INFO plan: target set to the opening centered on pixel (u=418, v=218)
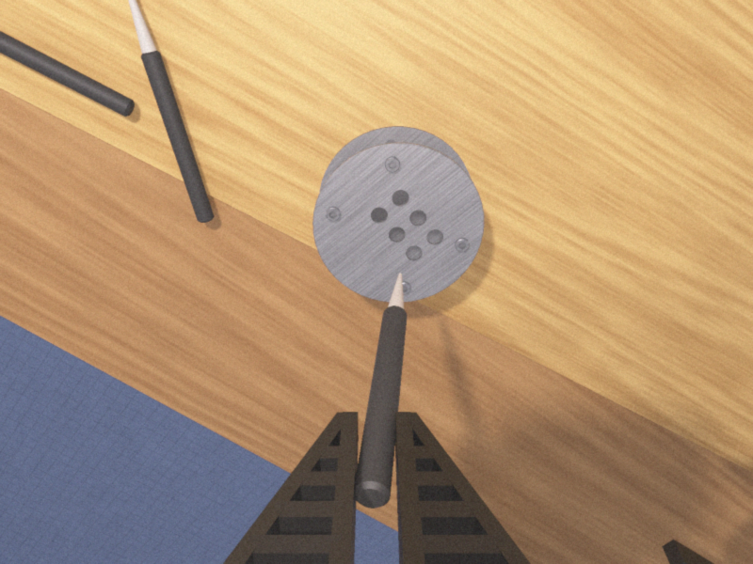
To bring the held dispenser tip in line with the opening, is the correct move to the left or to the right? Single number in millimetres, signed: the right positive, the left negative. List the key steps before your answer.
Tip at [400, 274], opening at [418, 218]
Gap along the axis ≈ 32.9 mm
Pushed straight in, it lands at [397, 237]
Its miss has a component of 23.1 px to the left
Scale that way ≈ 2.5 px/mm
Offset = 23.1 / 2.5 = 9.2 mm
Answer: 9.2
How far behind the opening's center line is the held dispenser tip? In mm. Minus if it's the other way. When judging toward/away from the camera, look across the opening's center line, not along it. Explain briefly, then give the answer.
Tip at [400, 274], opening at [418, 218]
Gap along the axis ≈ 32.9 mm
Pushed straight in, it lands at [397, 237]
Its miss has a component of 16.5 px away from the viewer
Scale that way ≈ 2.31 px/mm
Offset = 16.5 / 2.31 = 7.1 mm
Answer: 7.1
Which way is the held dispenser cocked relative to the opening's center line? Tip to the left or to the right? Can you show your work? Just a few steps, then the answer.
Tip at [400, 274]
50 mm back along its center line: [389, 357]
If it were straight, that would be at [407, 357]
The difference has a component of 17.4 px to the left
At about 3.64 px/mm, that's 17.4 / 3.64 = 4.8 mm
Its rear end leans asin(4.8 / 50) = 6° that way, so its tip points to the right
Answer: Right
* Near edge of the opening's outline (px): [417, 210]
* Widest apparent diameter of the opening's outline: 17 px
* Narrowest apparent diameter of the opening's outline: 16 px
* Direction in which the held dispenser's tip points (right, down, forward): [0.10, -0.47, 0.88]
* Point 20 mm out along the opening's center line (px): [421, 238]
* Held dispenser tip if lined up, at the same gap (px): [424, 253]
